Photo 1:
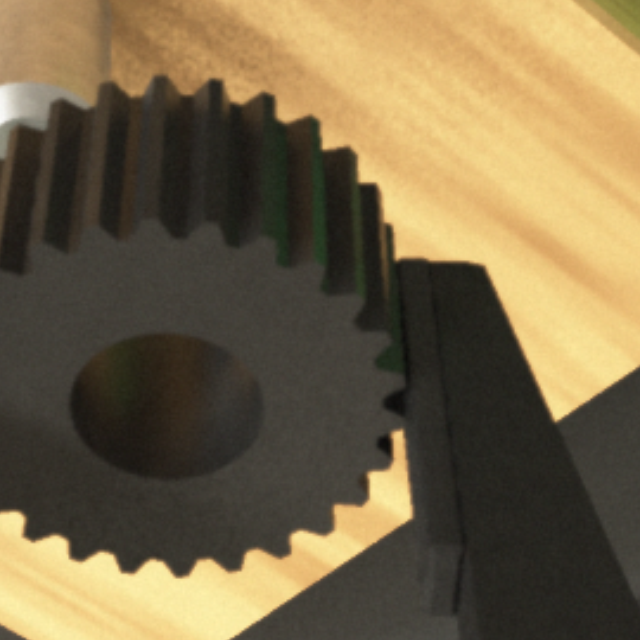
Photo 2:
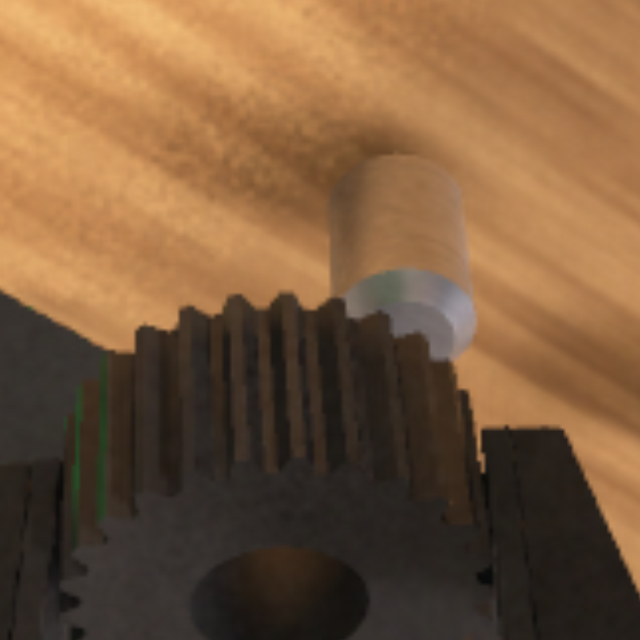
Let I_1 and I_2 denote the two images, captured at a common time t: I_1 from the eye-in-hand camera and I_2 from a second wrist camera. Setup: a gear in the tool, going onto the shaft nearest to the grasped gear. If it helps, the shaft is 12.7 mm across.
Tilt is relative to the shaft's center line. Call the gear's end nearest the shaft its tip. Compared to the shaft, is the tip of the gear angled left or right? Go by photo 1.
Right.
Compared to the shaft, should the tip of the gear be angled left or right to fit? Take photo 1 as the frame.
Left.
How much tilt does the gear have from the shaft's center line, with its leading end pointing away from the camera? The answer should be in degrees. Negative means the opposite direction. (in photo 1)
5
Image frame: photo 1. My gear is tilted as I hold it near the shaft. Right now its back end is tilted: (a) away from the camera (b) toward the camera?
b
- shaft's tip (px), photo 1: (30, 158)
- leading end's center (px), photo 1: (175, 256)
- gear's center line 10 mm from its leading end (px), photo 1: (170, 341)
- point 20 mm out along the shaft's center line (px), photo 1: (17, 333)
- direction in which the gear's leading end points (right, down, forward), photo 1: [0.04, -0.55, 0.84]
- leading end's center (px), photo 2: (269, 439)
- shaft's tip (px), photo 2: (405, 339)
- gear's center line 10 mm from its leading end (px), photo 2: (275, 532)
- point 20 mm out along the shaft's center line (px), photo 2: (417, 502)
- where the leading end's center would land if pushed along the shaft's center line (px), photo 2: (270, 348)
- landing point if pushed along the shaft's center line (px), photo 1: (175, 158)
